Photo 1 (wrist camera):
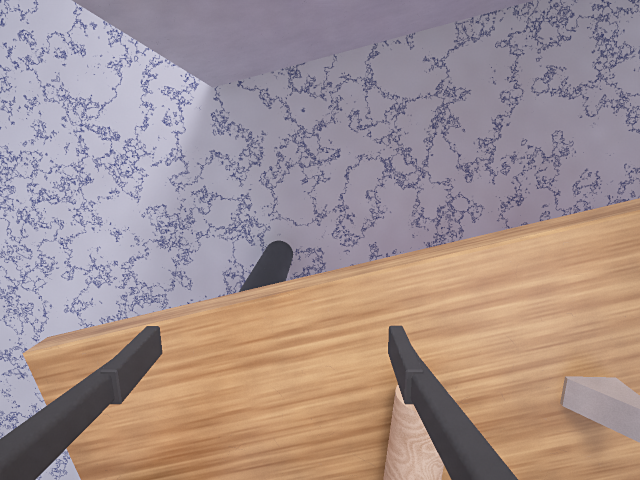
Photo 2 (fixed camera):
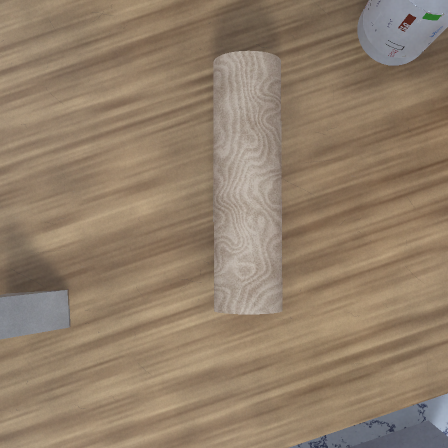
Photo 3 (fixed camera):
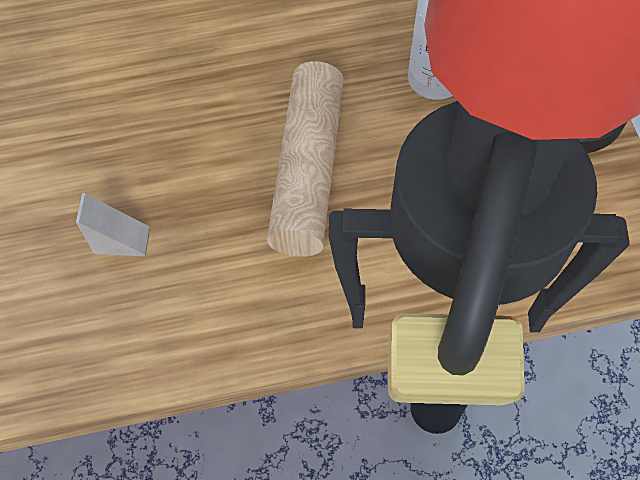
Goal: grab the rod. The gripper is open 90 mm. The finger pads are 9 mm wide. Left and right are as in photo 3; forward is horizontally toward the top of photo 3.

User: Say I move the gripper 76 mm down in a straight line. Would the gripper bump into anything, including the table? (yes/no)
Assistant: no
